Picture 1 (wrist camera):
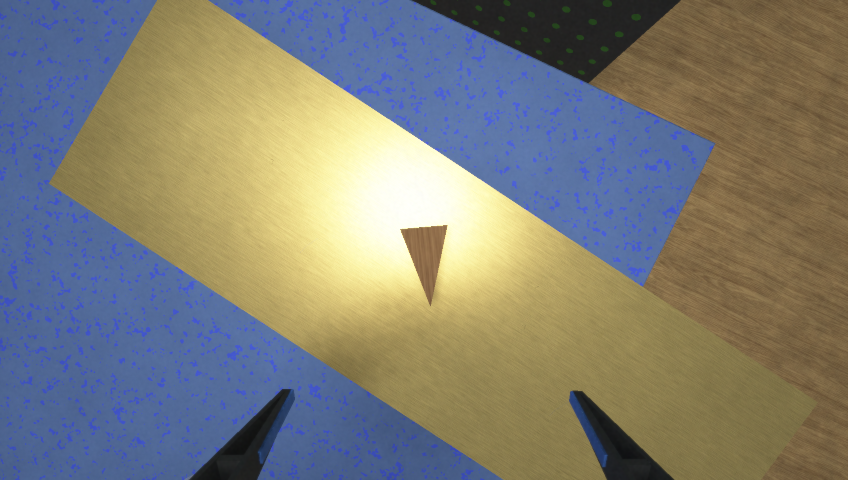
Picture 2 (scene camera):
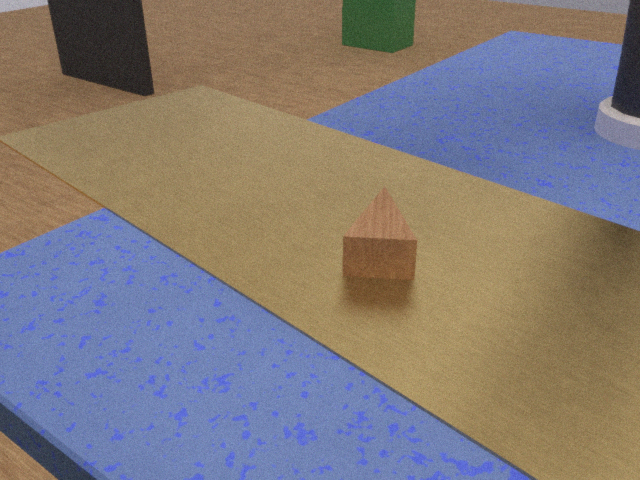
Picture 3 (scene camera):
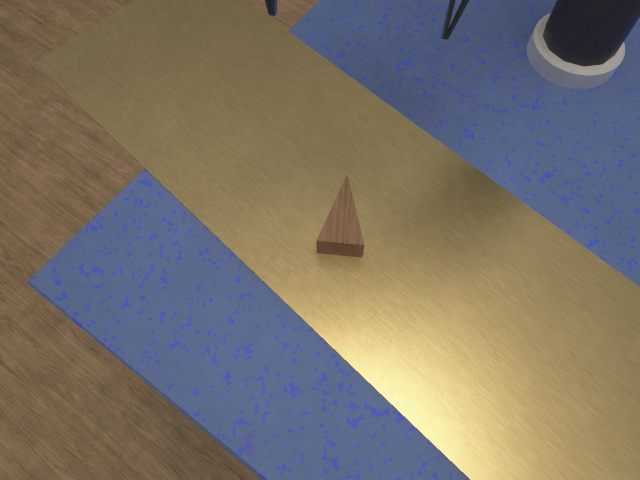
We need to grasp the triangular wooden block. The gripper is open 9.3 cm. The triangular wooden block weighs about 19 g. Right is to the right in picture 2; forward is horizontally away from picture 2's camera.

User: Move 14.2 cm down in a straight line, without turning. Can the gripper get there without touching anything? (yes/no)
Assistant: yes
